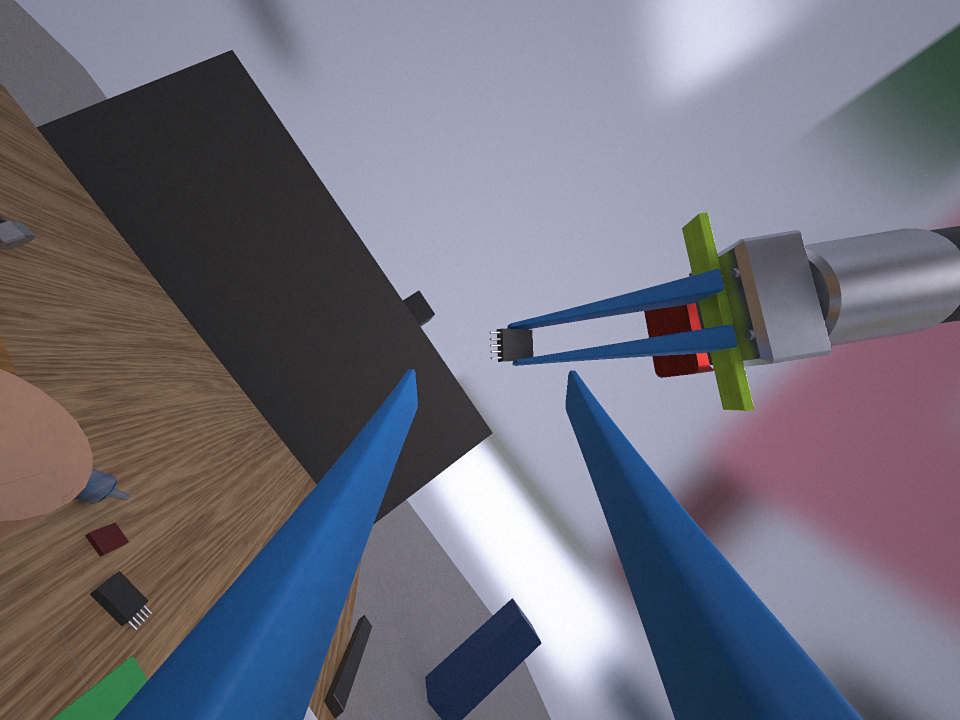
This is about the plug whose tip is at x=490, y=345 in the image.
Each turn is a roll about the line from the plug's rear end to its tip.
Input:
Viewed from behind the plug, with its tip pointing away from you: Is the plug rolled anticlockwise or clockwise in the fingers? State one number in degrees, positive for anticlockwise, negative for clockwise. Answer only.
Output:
9.5
